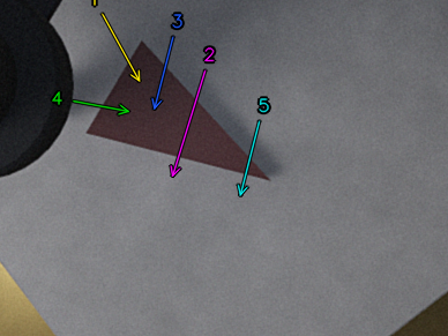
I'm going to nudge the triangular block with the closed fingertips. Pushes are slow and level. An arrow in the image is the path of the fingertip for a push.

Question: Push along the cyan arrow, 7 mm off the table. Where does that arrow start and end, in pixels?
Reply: From [259, 121] to [240, 195]

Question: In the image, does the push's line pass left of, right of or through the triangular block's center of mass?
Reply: Right of it

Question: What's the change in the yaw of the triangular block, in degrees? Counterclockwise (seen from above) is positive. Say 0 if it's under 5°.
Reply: -24
